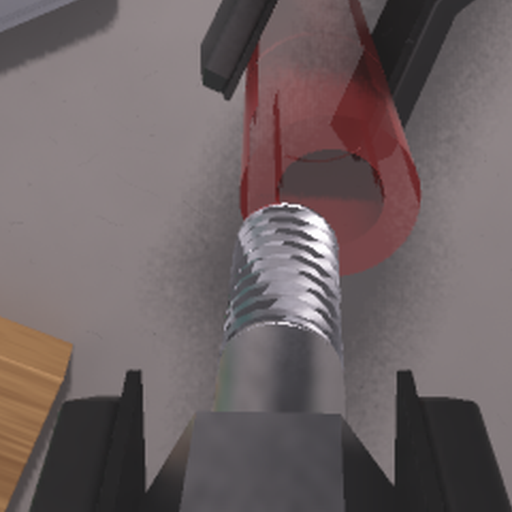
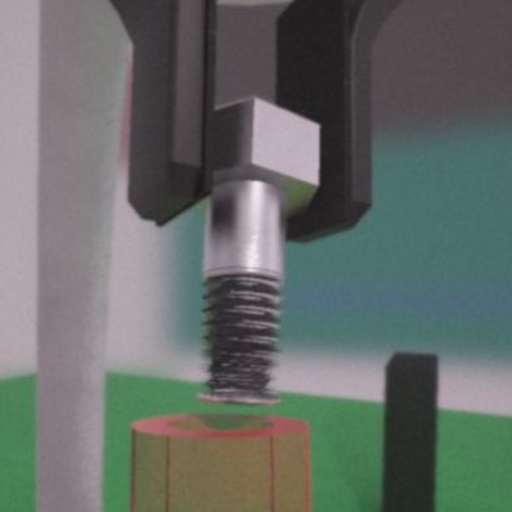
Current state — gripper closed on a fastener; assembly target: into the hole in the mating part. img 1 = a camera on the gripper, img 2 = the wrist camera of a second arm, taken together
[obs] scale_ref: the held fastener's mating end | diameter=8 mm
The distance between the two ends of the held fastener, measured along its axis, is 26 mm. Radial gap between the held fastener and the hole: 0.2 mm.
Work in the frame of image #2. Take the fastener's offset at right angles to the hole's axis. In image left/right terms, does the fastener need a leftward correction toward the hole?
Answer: Yes
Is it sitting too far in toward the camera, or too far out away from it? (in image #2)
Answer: Too far out away from it
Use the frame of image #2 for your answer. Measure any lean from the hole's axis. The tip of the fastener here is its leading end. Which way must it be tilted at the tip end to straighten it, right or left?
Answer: right
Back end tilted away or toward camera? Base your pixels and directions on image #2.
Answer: away
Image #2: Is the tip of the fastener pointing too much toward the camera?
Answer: Yes
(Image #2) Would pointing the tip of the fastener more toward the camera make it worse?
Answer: Yes
